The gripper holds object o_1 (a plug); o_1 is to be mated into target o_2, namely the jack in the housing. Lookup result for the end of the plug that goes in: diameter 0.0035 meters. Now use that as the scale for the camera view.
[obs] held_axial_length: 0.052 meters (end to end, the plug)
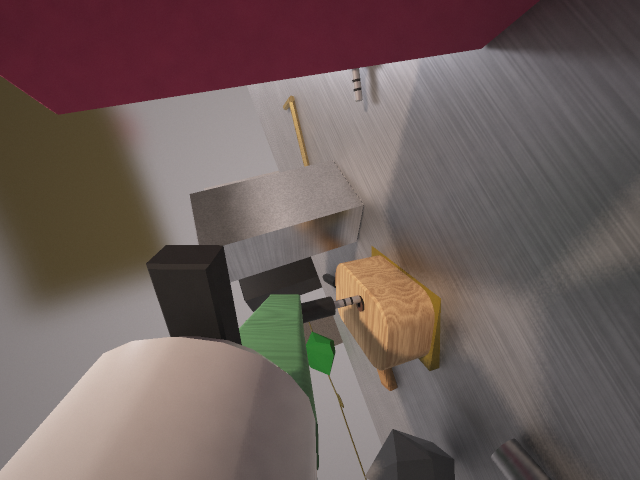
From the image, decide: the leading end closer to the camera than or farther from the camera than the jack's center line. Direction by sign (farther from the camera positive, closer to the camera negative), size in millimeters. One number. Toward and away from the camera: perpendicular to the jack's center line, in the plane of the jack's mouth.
-3.0
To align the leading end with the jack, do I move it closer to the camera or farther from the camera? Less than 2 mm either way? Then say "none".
Farther
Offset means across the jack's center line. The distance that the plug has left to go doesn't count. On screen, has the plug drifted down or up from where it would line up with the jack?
Up
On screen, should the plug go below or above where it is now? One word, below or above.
below
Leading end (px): x=359, y=298
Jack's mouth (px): x=358, y=303
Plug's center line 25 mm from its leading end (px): x=309, y=311
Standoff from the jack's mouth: 0.1 mm
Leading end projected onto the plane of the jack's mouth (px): x=359, y=298
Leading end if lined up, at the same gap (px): x=358, y=303
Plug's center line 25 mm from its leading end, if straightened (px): x=309, y=311
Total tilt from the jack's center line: 0°
